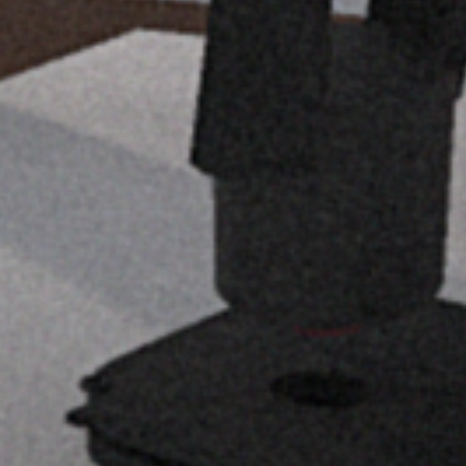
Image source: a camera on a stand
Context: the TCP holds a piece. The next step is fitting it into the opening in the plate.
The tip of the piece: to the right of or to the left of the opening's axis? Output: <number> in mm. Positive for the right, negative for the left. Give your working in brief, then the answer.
Leading end at (326, 316), opening at (320, 389)
Gap along the axis ≈ 10.5 mm
Pushed straight in, it lands at (320, 388)
Its miss has a component of 0.3 px to the left
Scale that way ≈ 7.49 px/mm
Offset = 0.3 / 7.49 = 0.0 mm
=> 0.0
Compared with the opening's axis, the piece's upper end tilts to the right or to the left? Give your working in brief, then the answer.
Leading end at (326, 316)
30 mm back along its center line: (331, 105)
If it were straight, that would be at (345, 96)
The difference has a component of 12.3 px to the left
At about 8.11 px/mm, that's 12.3 / 8.11 = 1.5 mm
Its upper end leans asin(1.5 / 30) = 3° that way, so its leading end points to the right
=> Left
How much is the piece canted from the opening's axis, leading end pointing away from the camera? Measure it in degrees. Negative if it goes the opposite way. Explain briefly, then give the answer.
If it were straight, the piece would be seen about 70° from end-on
It's seen about 63° from end-on
Its upper end leans 70 - 63 = 7° nearer to the camera, so its leading end points further from the camera
=> 7
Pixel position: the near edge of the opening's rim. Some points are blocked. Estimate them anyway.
(318, 408)
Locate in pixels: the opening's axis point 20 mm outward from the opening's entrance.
(332, 250)
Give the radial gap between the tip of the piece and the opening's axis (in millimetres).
0.1 mm
